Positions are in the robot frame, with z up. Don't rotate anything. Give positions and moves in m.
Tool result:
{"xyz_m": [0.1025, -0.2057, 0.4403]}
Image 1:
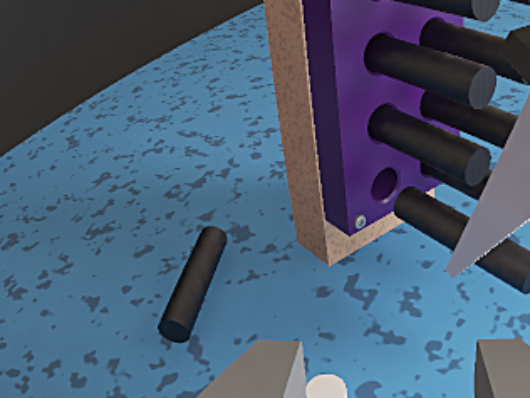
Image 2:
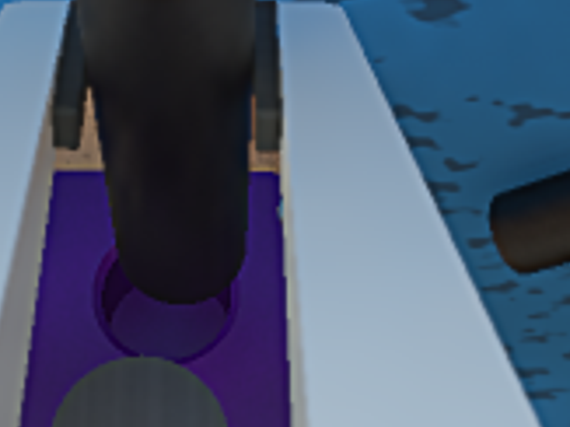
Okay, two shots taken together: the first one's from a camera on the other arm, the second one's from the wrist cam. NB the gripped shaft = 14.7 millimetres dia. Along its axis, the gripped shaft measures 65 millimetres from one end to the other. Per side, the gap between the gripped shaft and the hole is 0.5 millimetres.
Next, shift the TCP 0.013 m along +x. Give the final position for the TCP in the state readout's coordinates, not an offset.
[0.1155, -0.2057, 0.4403]
